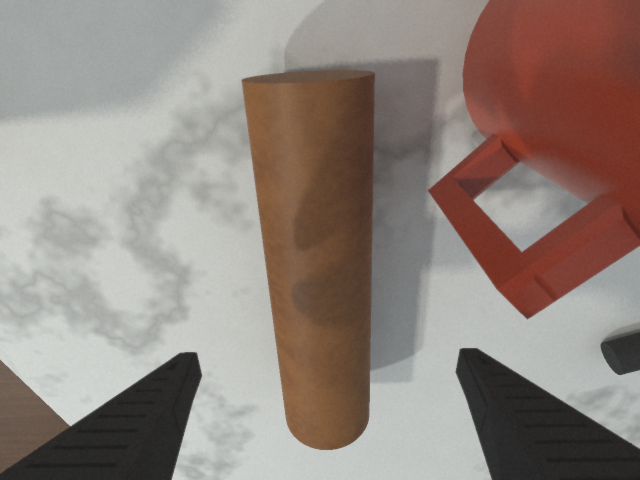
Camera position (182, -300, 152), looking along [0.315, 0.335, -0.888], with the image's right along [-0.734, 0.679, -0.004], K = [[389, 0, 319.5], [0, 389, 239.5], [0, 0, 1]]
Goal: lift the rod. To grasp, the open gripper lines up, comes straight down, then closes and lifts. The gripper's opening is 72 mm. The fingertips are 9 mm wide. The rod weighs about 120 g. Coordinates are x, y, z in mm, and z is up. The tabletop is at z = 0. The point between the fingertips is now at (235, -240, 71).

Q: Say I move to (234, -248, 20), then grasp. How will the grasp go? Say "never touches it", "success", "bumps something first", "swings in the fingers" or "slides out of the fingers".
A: success
